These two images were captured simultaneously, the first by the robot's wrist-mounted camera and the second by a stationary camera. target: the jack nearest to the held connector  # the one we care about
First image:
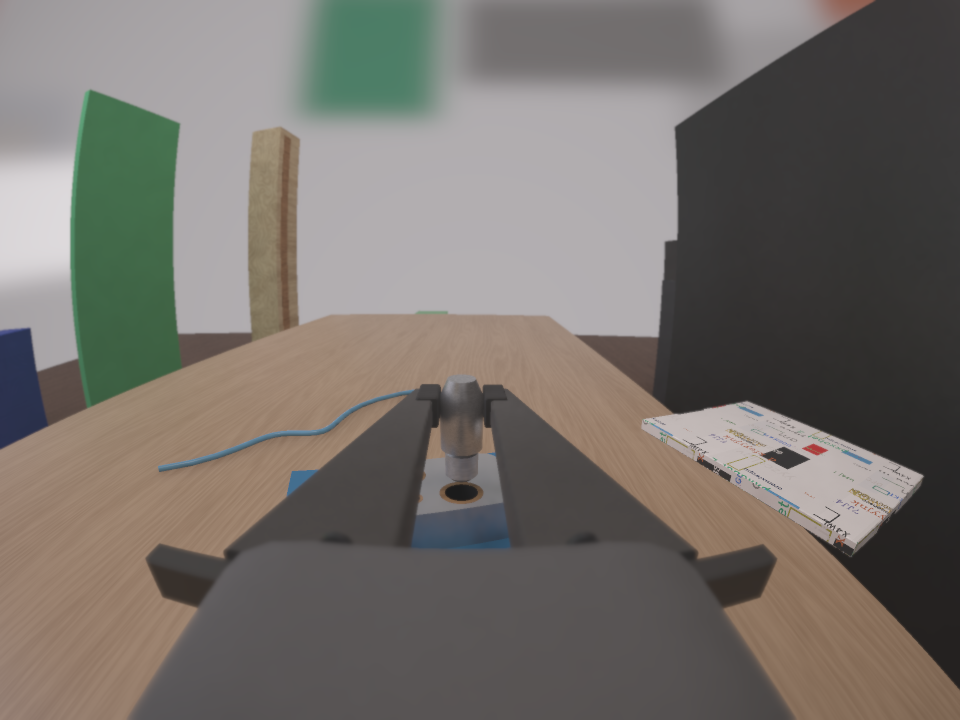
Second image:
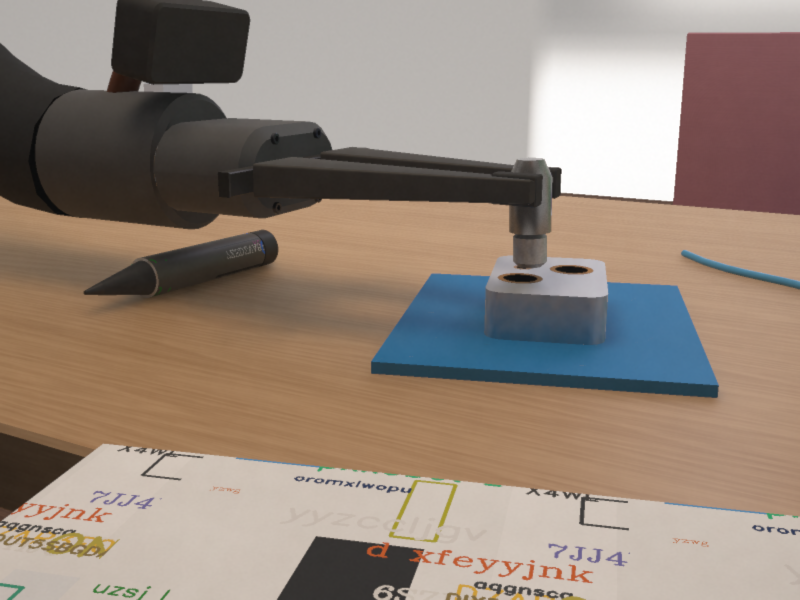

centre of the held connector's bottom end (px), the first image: [461, 476]
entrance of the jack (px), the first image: [461, 492]
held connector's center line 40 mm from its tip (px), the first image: [461, 384]
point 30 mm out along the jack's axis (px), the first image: [461, 425]
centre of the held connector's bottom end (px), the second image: [529, 265]
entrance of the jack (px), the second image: [520, 278]
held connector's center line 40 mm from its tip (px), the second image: [530, 165]
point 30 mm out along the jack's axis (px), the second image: [523, 204]
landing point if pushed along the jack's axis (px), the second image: [529, 279]
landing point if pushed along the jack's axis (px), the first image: [461, 487]

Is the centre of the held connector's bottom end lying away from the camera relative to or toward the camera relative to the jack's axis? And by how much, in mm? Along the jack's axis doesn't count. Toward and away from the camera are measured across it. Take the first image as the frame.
away, 3.8 mm

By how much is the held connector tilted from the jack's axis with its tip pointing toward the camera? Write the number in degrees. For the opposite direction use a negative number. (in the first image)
-2

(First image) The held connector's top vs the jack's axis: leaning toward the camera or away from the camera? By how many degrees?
toward, 2 deg

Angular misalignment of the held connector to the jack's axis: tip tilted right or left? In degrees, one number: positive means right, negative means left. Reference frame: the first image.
0
